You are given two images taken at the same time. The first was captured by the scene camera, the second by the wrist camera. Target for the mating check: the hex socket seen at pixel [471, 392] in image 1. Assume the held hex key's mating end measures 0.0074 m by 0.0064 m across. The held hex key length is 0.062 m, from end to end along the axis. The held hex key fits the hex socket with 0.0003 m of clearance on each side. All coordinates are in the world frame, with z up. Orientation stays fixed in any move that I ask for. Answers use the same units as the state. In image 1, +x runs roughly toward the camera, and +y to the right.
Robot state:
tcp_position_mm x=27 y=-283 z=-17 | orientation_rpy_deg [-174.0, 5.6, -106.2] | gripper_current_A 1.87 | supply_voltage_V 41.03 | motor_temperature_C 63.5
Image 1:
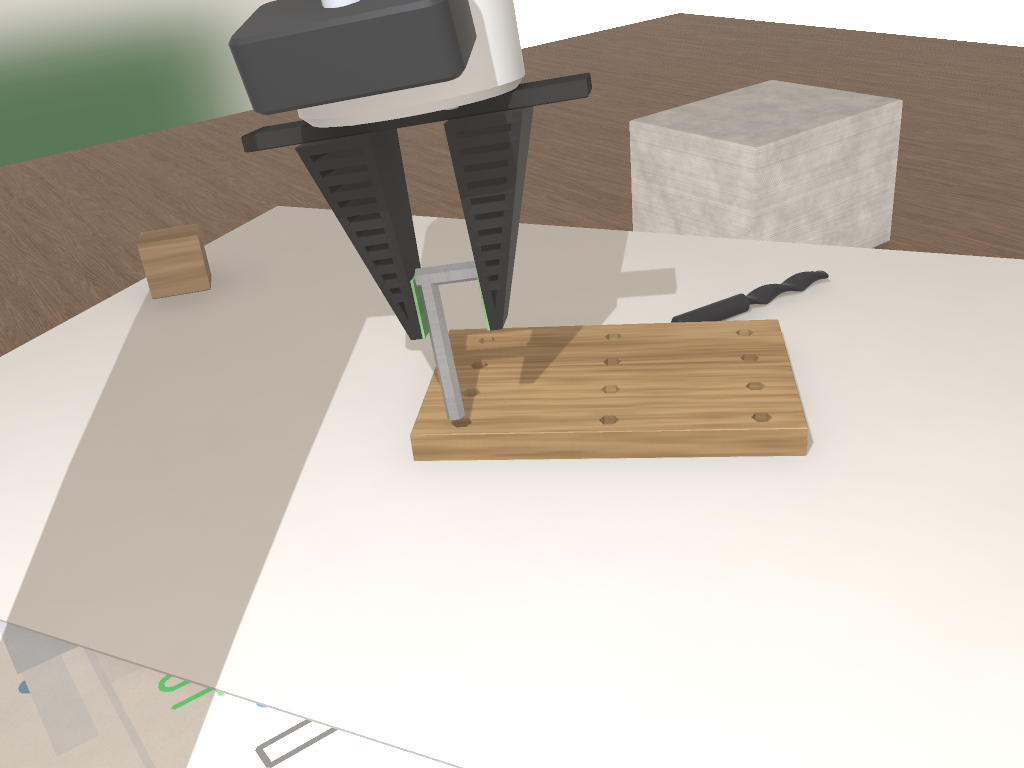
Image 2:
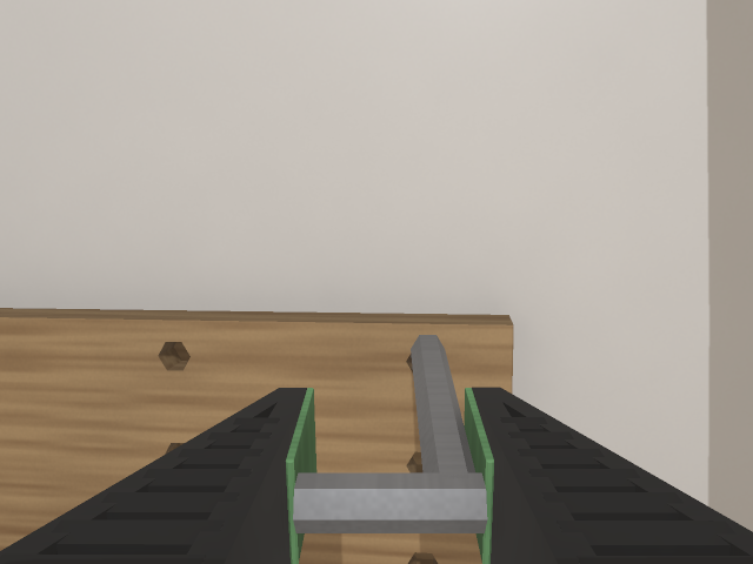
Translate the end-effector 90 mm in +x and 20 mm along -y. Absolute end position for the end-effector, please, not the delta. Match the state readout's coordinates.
x=117 y=-303 z=-17
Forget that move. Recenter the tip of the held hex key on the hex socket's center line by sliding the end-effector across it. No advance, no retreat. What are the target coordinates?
x=-1 y=-274 z=-17
